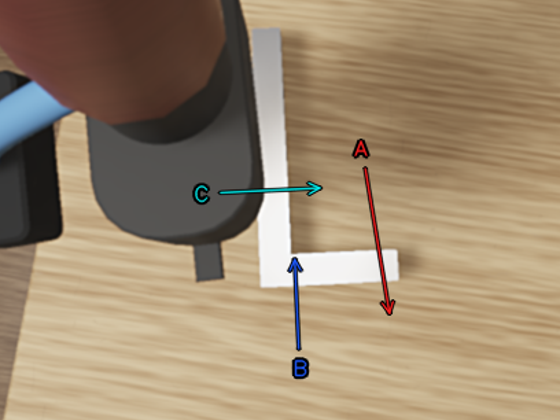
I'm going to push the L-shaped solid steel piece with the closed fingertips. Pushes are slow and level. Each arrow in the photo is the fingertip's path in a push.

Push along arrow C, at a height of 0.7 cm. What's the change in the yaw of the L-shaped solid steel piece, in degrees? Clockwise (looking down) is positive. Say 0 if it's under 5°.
0

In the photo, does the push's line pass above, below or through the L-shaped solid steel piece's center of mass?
Through it

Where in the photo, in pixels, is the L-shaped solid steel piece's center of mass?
[292, 188]
